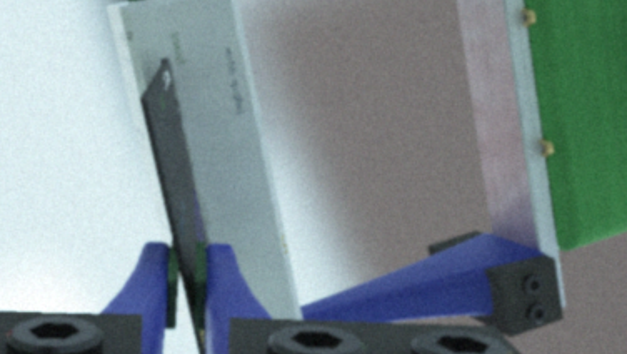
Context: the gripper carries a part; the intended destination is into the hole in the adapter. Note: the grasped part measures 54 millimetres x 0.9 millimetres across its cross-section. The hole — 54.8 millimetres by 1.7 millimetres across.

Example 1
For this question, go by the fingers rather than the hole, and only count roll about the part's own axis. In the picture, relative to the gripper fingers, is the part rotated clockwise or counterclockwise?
It's rotated counterclockwise.

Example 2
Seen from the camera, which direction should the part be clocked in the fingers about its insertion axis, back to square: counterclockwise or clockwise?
clockwise

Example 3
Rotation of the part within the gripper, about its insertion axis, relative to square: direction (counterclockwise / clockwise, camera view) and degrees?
counterclockwise, 14°

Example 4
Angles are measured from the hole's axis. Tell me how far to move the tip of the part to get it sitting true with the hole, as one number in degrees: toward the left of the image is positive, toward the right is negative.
10°

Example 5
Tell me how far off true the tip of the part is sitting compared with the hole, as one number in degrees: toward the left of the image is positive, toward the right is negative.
-10°
